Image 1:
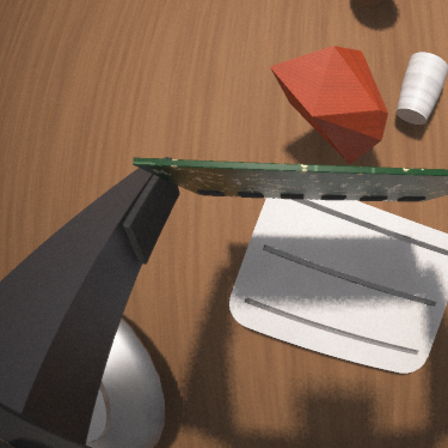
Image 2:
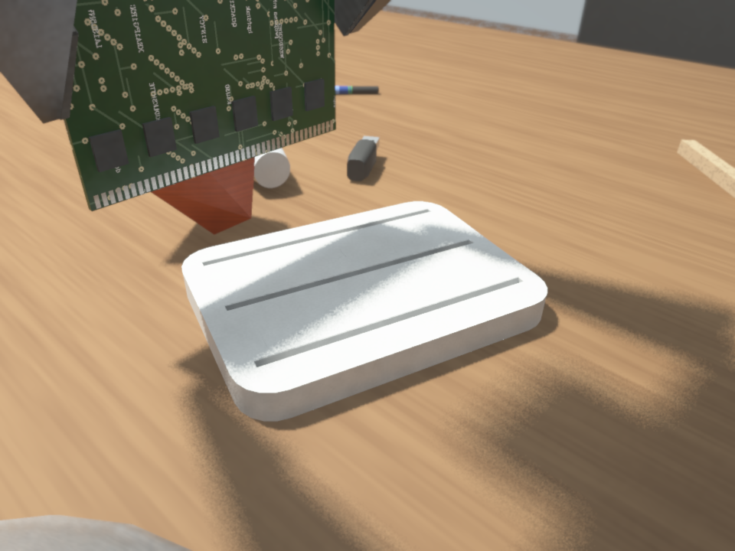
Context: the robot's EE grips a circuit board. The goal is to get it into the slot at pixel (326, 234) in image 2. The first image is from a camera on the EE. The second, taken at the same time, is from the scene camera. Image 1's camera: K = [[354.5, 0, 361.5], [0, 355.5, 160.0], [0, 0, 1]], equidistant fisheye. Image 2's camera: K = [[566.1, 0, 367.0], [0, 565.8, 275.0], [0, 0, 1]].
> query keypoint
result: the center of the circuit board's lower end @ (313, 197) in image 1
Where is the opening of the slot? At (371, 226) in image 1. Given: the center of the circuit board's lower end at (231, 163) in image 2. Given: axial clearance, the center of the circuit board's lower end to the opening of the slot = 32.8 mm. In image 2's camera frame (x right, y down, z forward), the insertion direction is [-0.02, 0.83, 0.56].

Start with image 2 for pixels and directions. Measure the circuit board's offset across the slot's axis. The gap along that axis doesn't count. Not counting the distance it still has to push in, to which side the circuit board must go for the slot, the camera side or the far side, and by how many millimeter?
To the far side, 10.5 mm.

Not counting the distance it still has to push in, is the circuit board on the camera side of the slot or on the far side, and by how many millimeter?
On the camera side, 10.5 mm.

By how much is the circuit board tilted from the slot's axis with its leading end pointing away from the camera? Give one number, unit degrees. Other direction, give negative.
0

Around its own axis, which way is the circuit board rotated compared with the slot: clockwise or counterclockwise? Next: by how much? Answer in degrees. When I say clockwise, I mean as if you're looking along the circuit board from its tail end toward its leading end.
Counterclockwise, 19 deg

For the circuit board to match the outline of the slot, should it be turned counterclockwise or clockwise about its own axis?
Clockwise
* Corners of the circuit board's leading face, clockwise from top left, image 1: (205, 191), (418, 197), (418, 201), (205, 195)
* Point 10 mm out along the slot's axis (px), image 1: (376, 226)
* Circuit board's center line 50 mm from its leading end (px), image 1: (324, 177)
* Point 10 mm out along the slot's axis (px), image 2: (325, 209)
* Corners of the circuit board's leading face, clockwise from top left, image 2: (97, 207), (328, 130), (331, 131), (99, 209)
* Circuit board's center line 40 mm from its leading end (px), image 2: (214, 22)
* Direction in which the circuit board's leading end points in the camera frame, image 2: [-0.02, 0.83, 0.56]
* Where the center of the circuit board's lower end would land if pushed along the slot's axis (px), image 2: (242, 255)
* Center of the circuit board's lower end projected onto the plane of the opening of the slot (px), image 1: (310, 204)

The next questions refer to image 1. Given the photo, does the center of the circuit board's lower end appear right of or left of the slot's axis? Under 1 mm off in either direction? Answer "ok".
Left

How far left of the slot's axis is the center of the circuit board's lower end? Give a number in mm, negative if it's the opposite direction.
29.5
